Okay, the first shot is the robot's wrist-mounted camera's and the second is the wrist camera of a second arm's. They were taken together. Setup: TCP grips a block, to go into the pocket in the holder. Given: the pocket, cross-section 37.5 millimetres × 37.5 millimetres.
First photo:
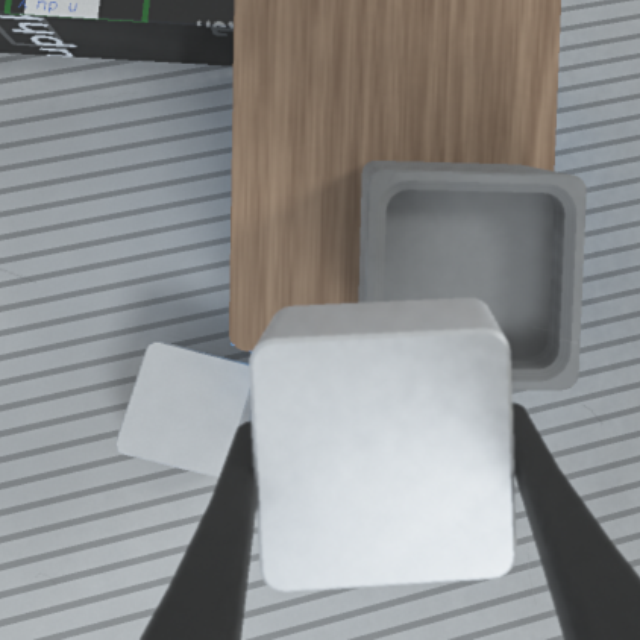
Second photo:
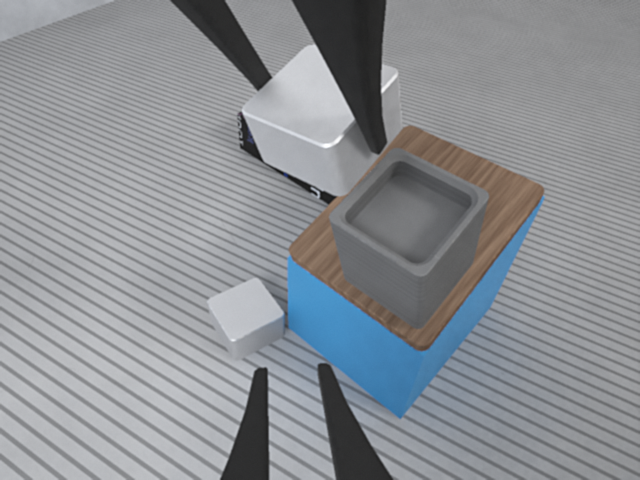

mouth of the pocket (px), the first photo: (475, 282)
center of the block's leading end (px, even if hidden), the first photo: (385, 408)
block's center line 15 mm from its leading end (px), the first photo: (385, 443)
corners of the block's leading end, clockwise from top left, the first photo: (273, 309), (487, 299), (493, 505), (284, 517)
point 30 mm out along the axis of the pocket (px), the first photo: (503, 314)
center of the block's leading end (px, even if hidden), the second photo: (331, 143)
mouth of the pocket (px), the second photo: (407, 205)
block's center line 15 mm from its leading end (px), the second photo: (322, 108)
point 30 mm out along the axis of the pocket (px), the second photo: (407, 152)
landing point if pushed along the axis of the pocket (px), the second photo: (344, 206)
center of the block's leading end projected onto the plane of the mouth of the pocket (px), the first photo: (376, 350)
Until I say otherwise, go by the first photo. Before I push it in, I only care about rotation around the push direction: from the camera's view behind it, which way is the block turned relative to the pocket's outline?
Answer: Counterclockwise
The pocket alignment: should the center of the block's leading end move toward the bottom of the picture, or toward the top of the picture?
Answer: up
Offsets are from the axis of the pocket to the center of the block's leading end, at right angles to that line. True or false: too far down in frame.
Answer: True
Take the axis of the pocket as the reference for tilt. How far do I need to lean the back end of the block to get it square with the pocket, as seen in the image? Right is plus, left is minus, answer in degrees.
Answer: 3.0°
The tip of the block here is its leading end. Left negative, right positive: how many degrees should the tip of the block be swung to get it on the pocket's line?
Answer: -3.0°
